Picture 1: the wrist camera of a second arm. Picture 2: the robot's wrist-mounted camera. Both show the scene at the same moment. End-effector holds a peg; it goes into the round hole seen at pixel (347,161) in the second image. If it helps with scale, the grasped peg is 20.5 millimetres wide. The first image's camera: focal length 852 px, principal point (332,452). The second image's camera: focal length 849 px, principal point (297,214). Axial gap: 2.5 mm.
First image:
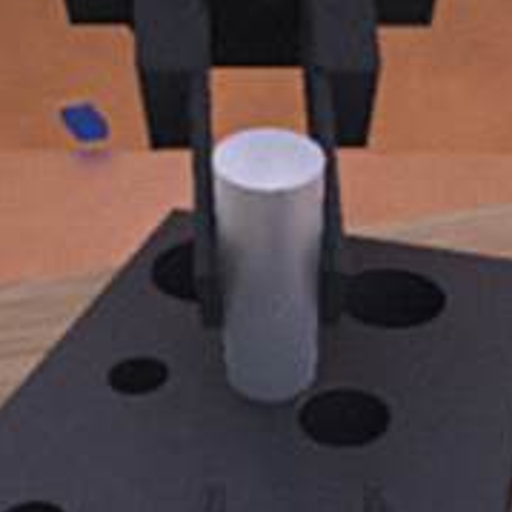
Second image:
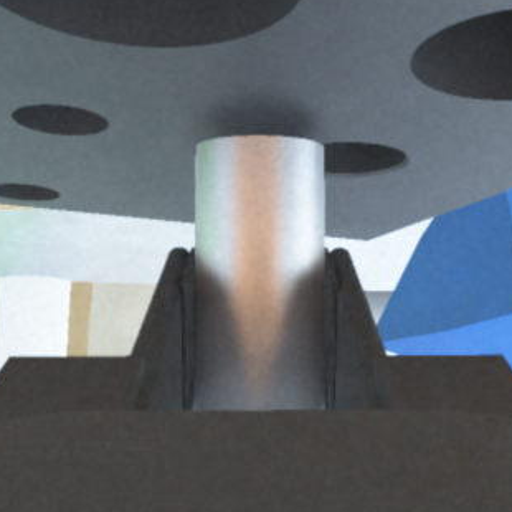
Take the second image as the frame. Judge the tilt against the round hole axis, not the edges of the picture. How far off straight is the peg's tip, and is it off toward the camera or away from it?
7.0°, toward the camera
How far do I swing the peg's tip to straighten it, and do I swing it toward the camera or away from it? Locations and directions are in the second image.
7.0°, away from the camera
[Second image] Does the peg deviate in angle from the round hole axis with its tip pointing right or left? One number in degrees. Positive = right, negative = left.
-0.6
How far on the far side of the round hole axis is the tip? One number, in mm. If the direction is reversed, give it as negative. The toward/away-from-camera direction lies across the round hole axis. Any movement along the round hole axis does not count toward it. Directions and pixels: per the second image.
-15
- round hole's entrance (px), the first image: (343,414)
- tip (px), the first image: (271,369)
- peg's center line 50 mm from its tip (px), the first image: (269,178)
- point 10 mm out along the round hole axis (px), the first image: (344,379)
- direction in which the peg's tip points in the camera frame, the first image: [-0.05, 0.64, 0.77]
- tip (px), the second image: (260,148)
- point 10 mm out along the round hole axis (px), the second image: (347,215)
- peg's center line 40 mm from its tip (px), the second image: (259,402)
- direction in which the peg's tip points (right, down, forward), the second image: [0.00, -0.99, 0.10]
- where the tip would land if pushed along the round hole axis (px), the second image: (260,133)
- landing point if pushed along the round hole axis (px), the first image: (271,378)
